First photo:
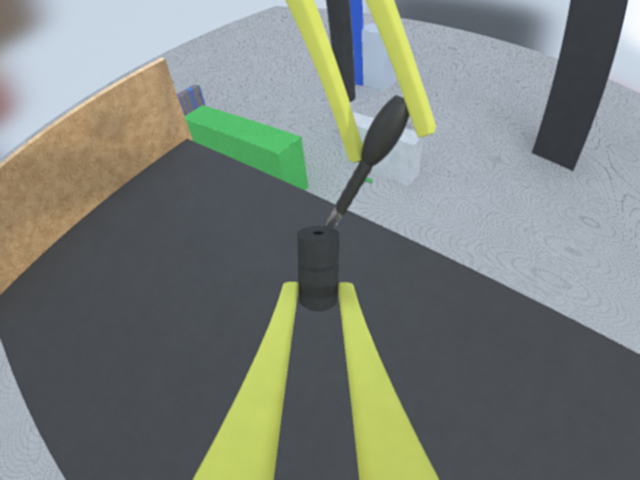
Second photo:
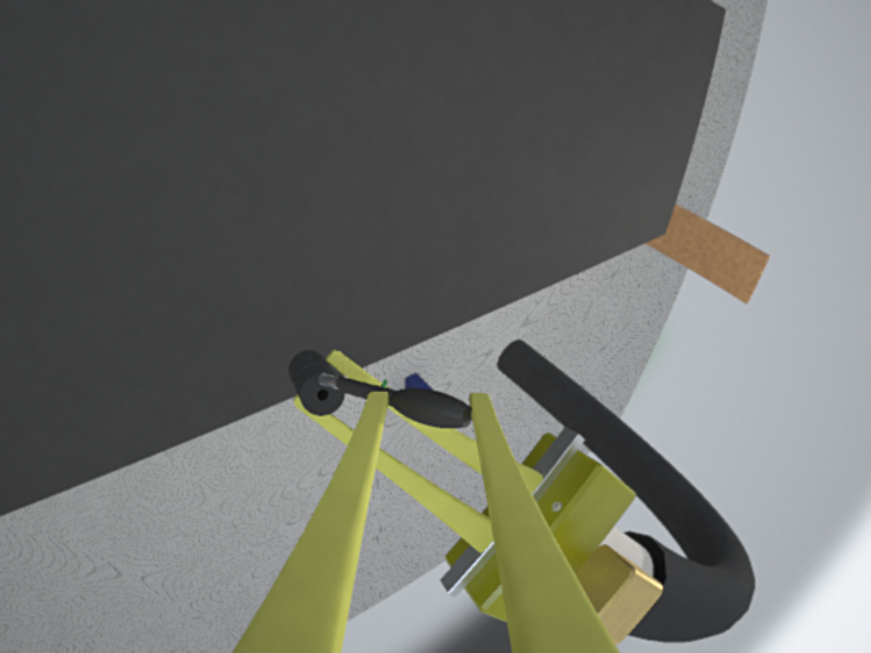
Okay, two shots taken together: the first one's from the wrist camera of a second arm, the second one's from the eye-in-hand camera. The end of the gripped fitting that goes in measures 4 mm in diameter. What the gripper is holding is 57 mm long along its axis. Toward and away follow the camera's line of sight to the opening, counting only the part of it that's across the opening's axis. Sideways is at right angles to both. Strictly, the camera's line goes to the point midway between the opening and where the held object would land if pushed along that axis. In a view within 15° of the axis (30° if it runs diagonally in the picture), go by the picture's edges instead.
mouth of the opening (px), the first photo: (318, 232)
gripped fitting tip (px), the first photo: (330, 225)
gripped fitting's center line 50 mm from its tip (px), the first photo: (392, 118)
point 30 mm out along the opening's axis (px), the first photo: (318, 153)
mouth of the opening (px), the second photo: (323, 395)
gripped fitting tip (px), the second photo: (322, 379)
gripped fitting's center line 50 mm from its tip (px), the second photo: (446, 411)
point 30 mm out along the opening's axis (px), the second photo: (344, 431)
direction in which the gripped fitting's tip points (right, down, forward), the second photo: [-0.83, -0.10, 0.55]
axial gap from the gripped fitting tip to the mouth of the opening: 1.1 mm
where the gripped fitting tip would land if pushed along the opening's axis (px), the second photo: (321, 377)
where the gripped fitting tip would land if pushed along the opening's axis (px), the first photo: (330, 228)

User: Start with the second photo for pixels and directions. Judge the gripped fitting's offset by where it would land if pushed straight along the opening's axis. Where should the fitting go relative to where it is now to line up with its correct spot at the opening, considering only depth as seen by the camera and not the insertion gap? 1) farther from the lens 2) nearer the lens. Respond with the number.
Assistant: 1

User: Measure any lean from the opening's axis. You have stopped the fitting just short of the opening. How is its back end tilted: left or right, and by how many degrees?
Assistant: Right, 29°

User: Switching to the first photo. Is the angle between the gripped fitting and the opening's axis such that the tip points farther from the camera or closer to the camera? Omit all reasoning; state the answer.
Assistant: farther

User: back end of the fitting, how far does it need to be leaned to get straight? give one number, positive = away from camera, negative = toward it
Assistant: +23°
